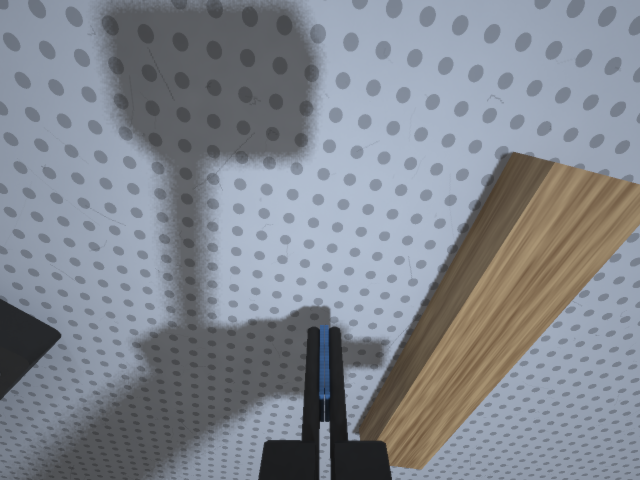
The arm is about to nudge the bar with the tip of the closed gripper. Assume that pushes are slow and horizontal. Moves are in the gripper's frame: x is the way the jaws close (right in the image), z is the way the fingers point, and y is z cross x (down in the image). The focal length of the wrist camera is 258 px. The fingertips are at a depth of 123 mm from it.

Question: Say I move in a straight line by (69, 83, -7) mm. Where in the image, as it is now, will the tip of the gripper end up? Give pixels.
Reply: (436, 432)

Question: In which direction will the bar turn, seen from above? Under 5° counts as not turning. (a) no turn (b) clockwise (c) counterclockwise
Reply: c
